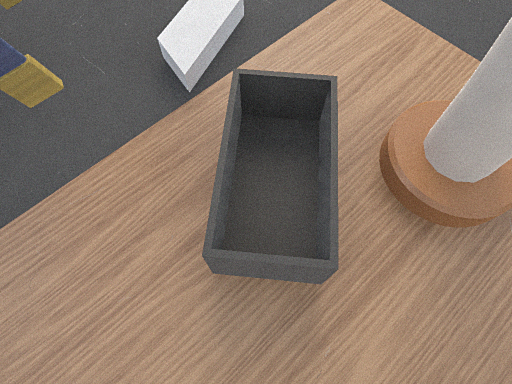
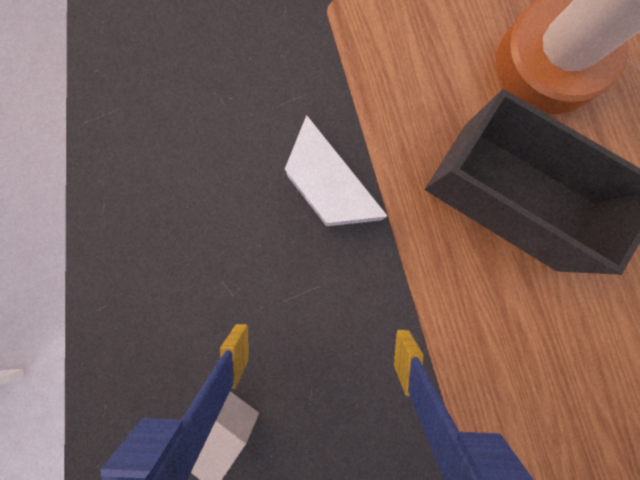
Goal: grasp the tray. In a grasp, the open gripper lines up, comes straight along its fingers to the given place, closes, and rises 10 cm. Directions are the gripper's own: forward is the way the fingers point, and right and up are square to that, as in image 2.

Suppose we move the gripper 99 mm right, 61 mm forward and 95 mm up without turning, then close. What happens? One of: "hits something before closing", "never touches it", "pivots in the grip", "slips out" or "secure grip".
secure grip

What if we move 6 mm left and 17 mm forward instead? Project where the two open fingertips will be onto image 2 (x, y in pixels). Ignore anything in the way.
(247, 328) and (380, 333)

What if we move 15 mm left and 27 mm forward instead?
(239, 320) and (364, 325)

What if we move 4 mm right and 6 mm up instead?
(254, 334) and (402, 340)

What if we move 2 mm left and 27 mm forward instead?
(256, 321) and (382, 325)

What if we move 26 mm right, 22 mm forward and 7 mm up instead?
(294, 317) and (425, 321)

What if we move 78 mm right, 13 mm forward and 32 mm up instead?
(373, 289) and (516, 294)

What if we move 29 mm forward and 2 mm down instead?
(260, 322) and (384, 326)
